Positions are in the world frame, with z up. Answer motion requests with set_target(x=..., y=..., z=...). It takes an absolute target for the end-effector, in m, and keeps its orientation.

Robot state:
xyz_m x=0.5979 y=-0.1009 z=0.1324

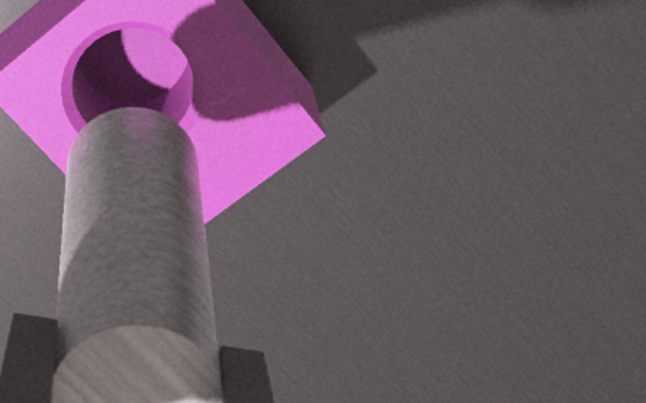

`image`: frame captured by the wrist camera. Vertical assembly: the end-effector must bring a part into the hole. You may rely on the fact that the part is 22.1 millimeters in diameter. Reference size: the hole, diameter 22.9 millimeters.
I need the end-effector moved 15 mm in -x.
set_target(x=0.5829, y=-0.1009, z=0.1324)
